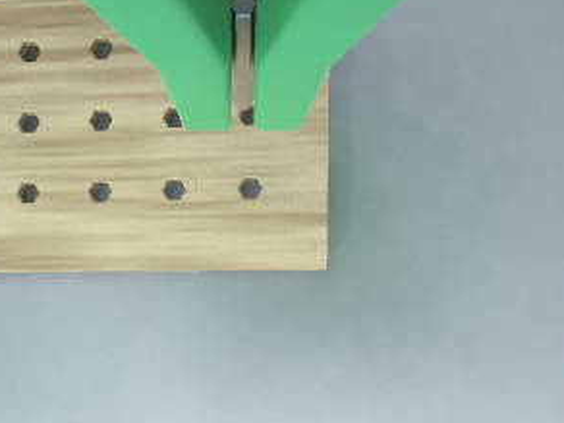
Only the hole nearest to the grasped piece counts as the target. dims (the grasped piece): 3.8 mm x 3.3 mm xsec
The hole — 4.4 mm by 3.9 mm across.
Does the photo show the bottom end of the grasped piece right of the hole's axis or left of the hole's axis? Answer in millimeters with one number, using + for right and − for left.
-0.7
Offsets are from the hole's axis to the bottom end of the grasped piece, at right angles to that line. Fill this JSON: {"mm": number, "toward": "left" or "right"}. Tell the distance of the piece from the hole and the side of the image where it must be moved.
{"mm": 0.7, "toward": "right"}
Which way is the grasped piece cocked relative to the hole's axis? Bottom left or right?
Left
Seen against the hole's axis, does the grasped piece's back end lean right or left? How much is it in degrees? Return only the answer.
6° right
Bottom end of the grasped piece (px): (242, 100)
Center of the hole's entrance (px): (250, 114)
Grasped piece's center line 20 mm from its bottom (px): (243, 59)
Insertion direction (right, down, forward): [0.16, 0.00, 0.99]
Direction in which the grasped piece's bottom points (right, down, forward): [0.05, 0.00, 1.00]
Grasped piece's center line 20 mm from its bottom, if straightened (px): (229, 60)
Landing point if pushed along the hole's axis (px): (247, 115)
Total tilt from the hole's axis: 6°
